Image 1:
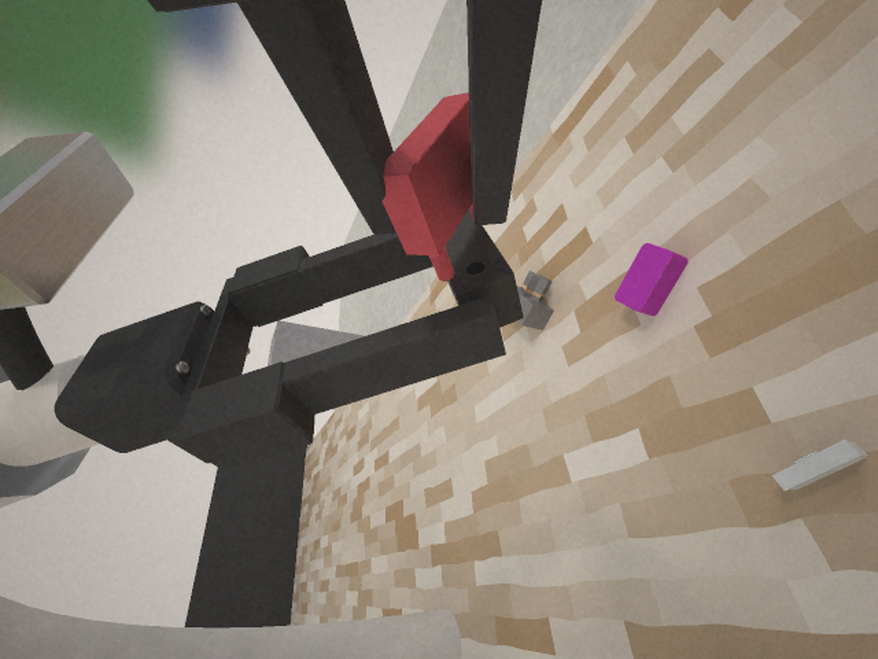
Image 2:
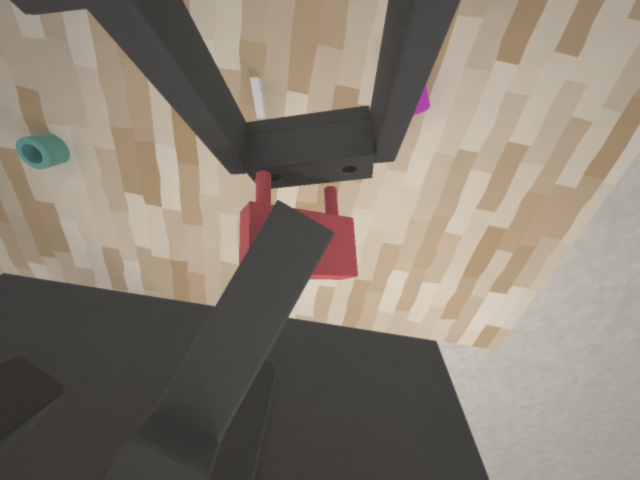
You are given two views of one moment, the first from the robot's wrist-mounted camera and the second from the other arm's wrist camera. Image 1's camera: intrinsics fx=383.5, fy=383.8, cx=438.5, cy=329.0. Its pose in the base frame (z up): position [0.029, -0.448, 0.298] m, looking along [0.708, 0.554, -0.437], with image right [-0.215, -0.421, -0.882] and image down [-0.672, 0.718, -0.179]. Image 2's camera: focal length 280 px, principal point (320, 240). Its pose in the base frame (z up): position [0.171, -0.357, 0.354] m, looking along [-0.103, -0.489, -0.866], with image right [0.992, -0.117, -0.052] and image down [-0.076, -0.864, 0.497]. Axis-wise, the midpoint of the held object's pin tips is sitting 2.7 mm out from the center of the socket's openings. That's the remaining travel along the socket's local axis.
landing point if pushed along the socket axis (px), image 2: (298, 175)
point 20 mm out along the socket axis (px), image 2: (313, 216)
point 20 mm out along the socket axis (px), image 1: (448, 199)
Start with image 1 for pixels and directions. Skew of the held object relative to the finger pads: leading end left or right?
right
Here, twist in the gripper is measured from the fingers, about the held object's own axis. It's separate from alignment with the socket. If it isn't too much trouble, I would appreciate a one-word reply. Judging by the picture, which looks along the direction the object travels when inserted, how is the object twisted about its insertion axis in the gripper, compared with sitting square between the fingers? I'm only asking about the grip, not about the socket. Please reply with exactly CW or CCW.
CW
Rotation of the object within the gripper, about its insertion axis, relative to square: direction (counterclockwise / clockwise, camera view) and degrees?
clockwise, 25°
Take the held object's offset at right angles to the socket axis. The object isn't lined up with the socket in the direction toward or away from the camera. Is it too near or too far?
Too near
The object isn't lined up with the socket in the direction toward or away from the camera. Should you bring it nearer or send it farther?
Farther
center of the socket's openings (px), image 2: (311, 174)
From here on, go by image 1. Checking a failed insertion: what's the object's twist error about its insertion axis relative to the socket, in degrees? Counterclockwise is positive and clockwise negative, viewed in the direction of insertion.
-40°
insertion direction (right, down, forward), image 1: [0.30, 0.64, 0.70]
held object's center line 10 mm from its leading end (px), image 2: (299, 201)
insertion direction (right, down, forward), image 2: [-0.05, -0.97, 0.24]
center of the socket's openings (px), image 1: (462, 243)
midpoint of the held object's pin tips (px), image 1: (464, 245)
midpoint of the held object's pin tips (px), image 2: (299, 181)
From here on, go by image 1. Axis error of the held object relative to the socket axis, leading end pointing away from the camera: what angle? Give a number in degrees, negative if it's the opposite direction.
0
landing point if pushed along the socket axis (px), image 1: (466, 251)
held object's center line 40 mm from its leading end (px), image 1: (431, 141)
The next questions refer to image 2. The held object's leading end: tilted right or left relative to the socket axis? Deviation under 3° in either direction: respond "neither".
neither
